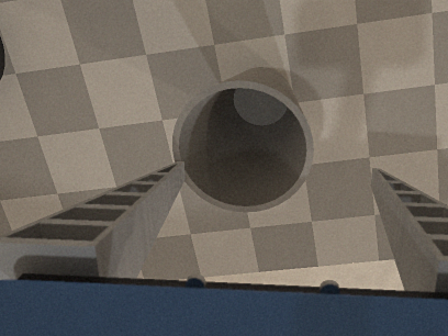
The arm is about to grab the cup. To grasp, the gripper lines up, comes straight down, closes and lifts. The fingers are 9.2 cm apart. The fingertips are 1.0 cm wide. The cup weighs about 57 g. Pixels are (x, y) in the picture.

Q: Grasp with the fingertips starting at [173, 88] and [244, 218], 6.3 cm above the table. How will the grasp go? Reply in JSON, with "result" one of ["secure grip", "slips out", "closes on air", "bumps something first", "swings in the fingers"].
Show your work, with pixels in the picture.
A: Way in: clear.
The fingers overlap it by 2.8 cm from their tips.
They meet a corner or a slope.
That's too steep for friction to hold.
Answer: {"result": "slips out"}
